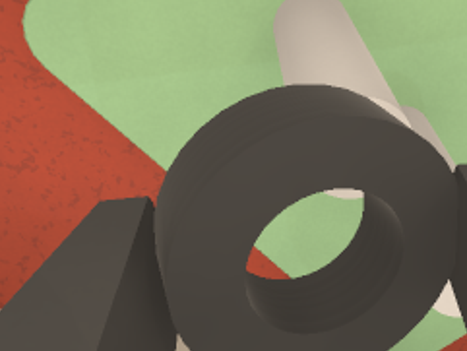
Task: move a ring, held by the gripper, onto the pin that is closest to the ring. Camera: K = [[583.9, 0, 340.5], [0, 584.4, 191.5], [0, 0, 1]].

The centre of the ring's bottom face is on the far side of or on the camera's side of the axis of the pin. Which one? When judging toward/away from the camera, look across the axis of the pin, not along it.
Camera's side
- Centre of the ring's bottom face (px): (295, 216)
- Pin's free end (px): (357, 150)
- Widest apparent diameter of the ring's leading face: 278 px
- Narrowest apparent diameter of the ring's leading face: 228 px
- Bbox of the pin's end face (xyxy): [299, 97, 413, 198]
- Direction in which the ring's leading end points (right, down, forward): [-0.38, -0.44, 0.81]
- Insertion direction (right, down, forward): [-0.16, -0.55, 0.82]
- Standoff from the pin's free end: 12 mm
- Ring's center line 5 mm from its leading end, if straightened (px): (301, 249)
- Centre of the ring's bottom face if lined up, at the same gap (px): (380, 211)
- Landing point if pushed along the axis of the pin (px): (285, 153)
